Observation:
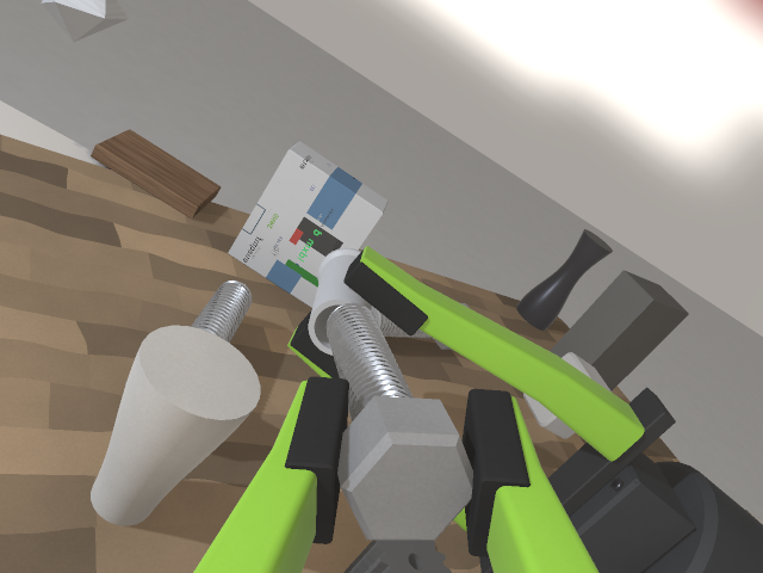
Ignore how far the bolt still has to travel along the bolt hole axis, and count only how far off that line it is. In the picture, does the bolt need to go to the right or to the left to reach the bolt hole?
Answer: It needs to go to the left.
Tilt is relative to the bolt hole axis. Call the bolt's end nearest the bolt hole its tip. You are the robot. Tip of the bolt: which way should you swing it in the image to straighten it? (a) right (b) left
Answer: a
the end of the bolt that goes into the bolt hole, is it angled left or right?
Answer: left
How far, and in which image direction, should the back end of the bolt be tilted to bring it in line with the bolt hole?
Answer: 11° to the left
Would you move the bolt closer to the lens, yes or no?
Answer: No
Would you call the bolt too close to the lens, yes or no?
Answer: Yes
